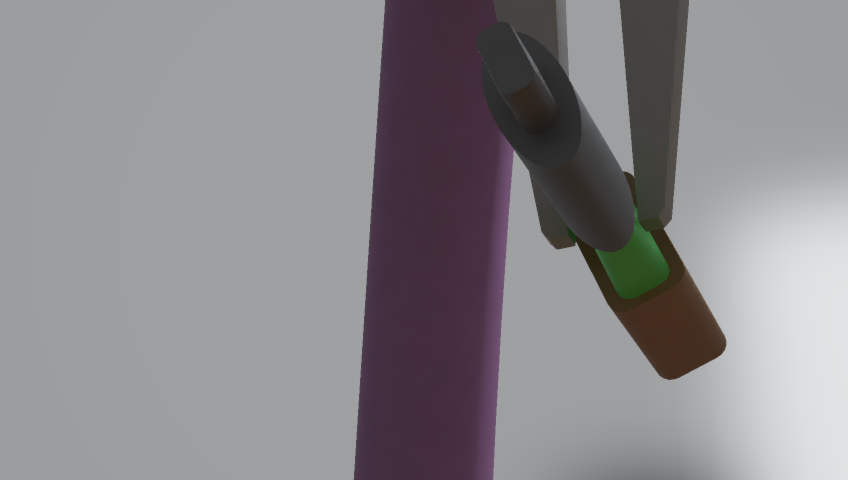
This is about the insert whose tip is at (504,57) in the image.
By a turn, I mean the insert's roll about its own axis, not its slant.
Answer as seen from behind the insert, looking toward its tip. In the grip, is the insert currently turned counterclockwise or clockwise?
clockwise
